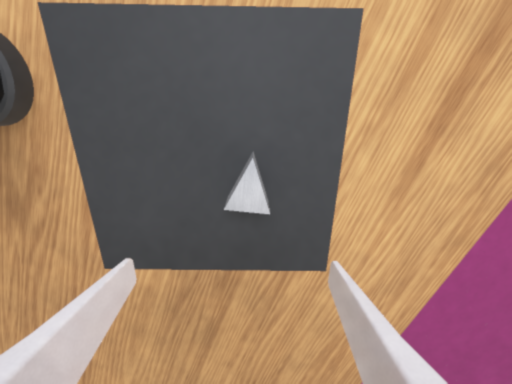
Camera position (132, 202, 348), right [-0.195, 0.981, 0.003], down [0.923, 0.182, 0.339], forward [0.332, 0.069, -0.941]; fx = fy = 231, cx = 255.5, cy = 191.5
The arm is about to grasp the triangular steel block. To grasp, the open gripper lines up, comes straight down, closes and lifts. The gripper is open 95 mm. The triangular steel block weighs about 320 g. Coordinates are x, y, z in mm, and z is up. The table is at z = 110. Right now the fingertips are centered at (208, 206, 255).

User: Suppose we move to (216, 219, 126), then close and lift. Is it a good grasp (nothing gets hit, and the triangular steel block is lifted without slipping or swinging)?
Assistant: Yes

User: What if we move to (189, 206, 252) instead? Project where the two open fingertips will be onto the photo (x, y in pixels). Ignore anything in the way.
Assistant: (137, 234) and (339, 236)

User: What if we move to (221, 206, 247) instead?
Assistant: (141, 280) and (317, 282)

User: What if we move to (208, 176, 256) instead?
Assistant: (68, 261) and (269, 264)

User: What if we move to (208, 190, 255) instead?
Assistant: (102, 264) and (299, 267)

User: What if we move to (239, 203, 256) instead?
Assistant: (127, 319) and (308, 321)

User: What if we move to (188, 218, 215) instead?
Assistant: (186, 205) and (338, 208)

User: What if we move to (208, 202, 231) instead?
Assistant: (147, 242) and (311, 244)
